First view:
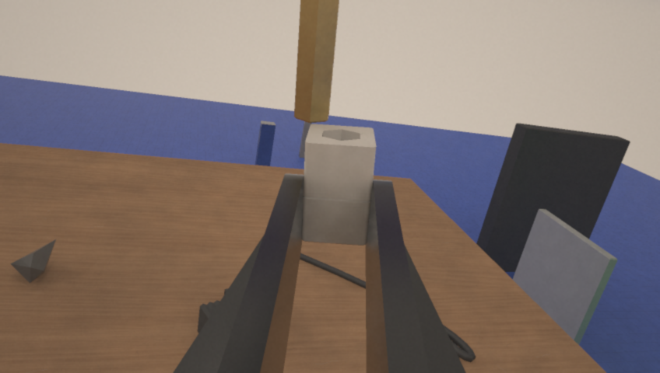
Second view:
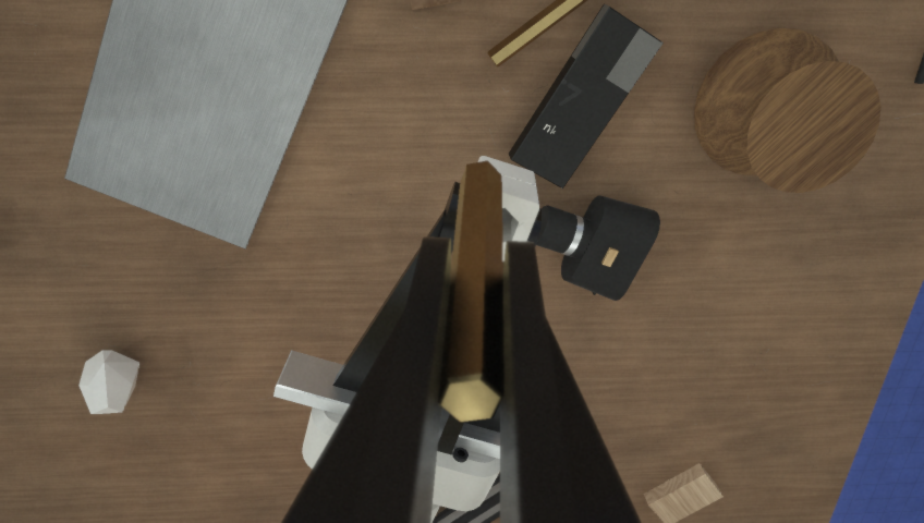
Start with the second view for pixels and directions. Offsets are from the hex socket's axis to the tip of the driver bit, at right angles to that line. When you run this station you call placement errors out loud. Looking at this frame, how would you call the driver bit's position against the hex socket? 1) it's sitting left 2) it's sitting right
1
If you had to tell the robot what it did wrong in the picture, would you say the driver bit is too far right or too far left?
I'd say it's too far left.
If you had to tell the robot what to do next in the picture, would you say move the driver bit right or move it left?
I'd say move it right.
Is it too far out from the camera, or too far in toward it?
Too far in toward the camera, 12.2 mm.
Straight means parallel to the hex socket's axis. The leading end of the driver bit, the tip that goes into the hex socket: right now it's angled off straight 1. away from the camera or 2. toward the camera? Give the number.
2
